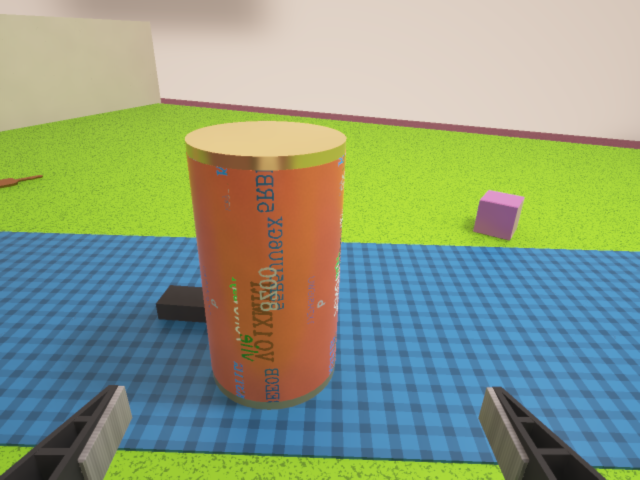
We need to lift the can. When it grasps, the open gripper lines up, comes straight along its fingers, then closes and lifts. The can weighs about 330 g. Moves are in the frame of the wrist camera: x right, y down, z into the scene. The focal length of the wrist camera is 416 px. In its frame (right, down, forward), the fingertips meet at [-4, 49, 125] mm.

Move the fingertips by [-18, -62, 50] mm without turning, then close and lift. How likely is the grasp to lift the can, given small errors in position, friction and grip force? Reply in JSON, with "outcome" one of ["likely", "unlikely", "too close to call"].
{"outcome": "too close to call"}

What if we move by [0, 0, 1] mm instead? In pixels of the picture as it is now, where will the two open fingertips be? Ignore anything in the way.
[130, 398] and [480, 399]

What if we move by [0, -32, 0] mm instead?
[129, 292] and [481, 295]

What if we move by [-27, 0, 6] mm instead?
[51, 393] and [388, 394]

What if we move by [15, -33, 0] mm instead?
[179, 290] and [530, 293]
